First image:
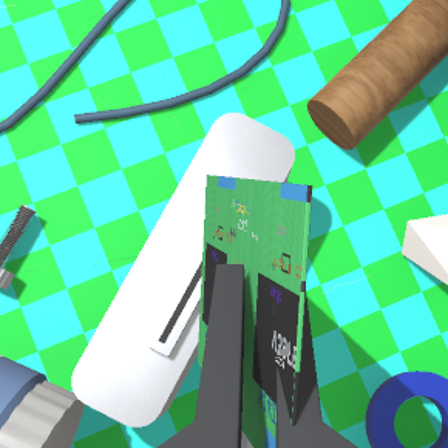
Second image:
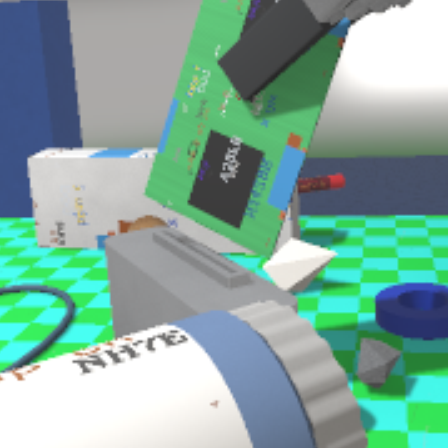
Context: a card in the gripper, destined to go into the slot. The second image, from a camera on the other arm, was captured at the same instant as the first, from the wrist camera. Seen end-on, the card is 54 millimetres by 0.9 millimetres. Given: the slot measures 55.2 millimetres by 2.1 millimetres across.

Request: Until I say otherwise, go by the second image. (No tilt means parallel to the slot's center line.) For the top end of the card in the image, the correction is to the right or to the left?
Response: left

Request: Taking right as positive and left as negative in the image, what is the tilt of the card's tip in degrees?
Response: -21°

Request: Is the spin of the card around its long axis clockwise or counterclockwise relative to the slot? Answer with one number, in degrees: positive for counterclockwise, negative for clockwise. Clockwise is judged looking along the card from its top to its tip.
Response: +27

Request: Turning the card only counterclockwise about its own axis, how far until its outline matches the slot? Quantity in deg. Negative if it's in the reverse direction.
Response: -27

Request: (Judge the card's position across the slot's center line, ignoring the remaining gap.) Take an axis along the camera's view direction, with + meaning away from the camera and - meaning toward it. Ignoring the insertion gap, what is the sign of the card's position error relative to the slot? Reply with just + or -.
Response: -
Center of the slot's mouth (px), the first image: (206, 260)
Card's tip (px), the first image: (203, 270)
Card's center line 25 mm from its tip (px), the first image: (222, 285)
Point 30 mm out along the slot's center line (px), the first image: (204, 240)
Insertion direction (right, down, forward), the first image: [-0.08, 0.16, 0.98]
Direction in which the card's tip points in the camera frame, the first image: [-0.29, -0.14, 0.95]
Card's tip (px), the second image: (203, 225)
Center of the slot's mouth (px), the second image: (196, 250)
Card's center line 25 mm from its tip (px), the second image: (226, 154)
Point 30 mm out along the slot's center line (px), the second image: (189, 162)
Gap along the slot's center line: 9 mm
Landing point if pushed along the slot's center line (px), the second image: (205, 252)
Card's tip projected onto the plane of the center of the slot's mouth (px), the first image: (203, 274)
